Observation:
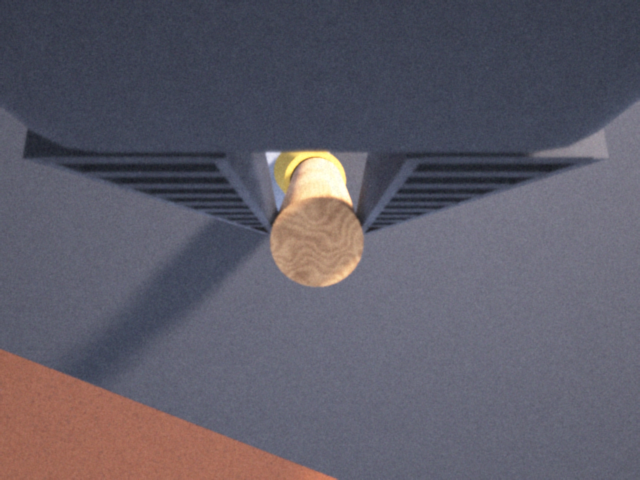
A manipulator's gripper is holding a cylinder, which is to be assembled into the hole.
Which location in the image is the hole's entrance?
[315, 182]
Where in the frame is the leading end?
[316, 183]
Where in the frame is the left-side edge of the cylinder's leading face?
[291, 183]
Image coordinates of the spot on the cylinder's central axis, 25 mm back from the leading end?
[316, 190]
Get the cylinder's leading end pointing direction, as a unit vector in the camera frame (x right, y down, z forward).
[-0.01, -0.27, 0.96]
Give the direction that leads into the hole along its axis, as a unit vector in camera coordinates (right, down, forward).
[-0.20, -0.27, 0.94]
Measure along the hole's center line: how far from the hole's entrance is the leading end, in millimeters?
Hard to tell from nearly end-on: roughly 0 to 26 mm. A side view would settle it.
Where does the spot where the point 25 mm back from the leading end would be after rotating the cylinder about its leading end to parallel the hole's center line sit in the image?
[325, 190]
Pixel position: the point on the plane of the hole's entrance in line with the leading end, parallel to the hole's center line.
[315, 182]
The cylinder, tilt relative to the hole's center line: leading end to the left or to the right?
right
